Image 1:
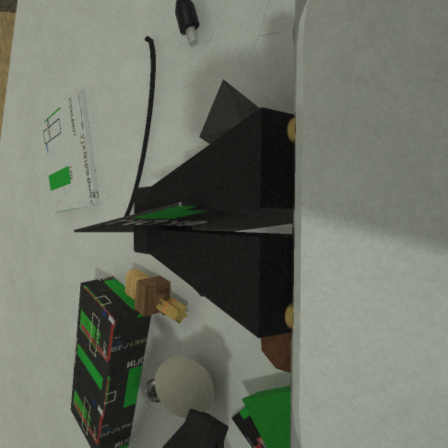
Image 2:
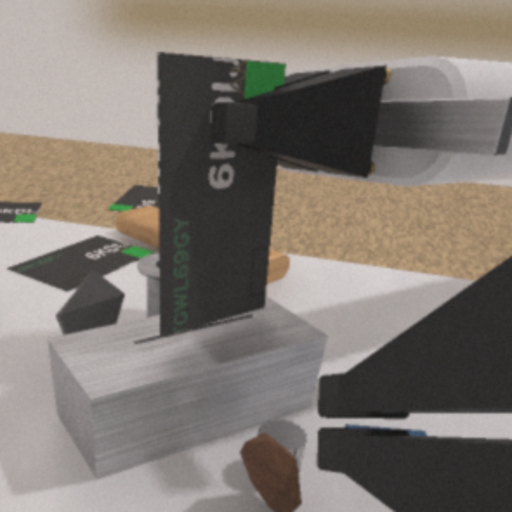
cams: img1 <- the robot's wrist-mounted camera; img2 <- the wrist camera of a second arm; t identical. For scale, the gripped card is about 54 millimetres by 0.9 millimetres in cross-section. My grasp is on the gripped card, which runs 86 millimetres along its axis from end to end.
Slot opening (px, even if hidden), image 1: (277,212)
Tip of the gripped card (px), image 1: (284,223)
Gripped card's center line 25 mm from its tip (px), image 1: (244,222)
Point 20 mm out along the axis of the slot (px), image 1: (245,217)
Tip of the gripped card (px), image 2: (216,321)
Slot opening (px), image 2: (197,328)
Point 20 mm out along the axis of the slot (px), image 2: (200,280)
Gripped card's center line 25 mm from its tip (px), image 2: (218,256)
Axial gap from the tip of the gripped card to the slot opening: 4.0 mm
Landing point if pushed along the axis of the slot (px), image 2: (215,330)
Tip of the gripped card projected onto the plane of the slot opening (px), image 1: (291,222)
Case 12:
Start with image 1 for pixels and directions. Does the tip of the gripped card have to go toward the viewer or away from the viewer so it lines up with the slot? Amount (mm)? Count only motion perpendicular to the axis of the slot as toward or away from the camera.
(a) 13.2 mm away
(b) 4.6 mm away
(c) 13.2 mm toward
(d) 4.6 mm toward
b
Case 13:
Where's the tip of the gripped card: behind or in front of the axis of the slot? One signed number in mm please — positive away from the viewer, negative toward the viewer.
-4.6
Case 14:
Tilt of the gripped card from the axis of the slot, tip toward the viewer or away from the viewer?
Away
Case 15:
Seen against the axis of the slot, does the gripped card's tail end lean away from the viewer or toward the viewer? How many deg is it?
4° toward
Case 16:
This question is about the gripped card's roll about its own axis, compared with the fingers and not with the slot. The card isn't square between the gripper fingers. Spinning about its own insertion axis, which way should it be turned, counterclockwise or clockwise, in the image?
clockwise
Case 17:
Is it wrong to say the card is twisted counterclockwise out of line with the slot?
No
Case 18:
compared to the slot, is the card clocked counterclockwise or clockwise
counterclockwise
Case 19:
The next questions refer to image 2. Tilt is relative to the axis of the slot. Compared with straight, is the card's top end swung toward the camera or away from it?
The top end is swung away from the camera.
